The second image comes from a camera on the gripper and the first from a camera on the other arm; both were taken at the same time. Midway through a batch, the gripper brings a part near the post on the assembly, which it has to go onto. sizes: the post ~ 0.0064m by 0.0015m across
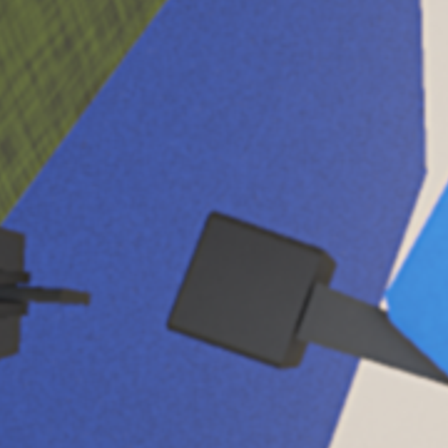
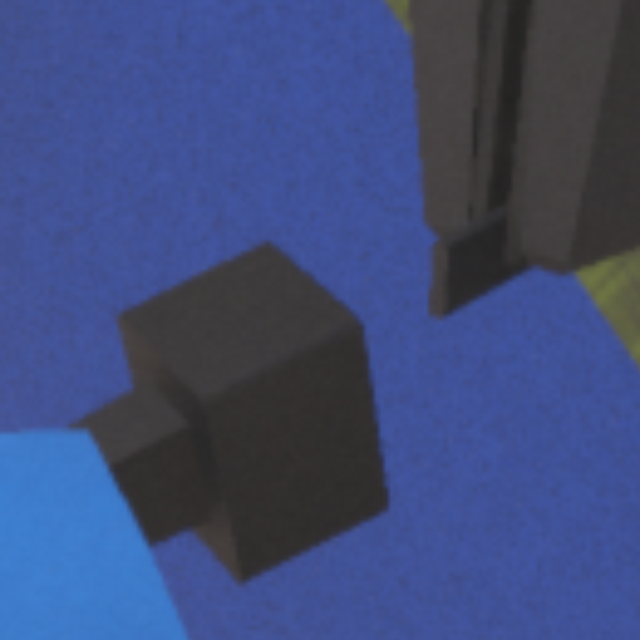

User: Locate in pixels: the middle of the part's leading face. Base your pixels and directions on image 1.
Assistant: (205, 274)

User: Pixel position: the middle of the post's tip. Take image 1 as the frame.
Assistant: (76, 296)

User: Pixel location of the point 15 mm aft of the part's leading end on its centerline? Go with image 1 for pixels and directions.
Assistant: (332, 319)

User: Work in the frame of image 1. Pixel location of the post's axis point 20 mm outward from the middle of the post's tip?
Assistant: (245, 305)

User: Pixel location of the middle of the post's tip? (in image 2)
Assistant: (437, 281)

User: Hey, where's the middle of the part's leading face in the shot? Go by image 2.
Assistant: (330, 375)

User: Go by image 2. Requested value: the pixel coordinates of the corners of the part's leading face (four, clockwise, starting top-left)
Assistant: (266, 234), (365, 319), (393, 514), (300, 424)

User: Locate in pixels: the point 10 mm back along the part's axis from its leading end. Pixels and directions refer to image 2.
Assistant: (209, 436)

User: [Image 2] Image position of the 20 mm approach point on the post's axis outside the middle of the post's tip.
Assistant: (250, 386)

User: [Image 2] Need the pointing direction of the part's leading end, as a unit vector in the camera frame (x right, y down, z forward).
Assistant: [0.89, -0.45, 0.09]

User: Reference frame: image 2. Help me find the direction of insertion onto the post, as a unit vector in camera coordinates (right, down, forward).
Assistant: [0.79, -0.45, 0.41]

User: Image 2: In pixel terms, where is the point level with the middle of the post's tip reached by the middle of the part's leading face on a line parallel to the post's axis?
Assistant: (470, 295)

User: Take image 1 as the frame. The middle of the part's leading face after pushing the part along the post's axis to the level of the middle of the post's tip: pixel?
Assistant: (80, 269)

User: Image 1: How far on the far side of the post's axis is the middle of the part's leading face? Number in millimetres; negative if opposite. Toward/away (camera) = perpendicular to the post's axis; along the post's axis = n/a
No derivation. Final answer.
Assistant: 0

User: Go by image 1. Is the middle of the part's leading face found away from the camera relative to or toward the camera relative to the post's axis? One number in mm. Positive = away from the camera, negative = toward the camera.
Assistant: 0

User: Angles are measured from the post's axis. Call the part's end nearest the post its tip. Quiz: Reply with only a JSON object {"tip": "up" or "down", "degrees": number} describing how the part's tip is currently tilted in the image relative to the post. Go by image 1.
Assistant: {"tip": "up", "degrees": 17}

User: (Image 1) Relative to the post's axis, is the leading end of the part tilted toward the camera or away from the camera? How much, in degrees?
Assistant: 10 degrees toward

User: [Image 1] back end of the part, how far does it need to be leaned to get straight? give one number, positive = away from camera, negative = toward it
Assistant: -10°
